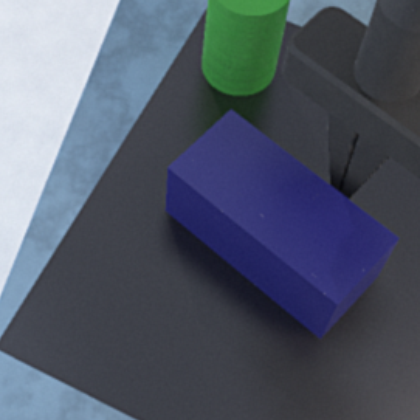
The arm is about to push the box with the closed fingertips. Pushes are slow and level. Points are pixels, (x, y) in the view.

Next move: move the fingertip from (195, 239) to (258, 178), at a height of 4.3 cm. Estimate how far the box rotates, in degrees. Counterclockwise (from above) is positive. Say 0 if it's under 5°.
-31
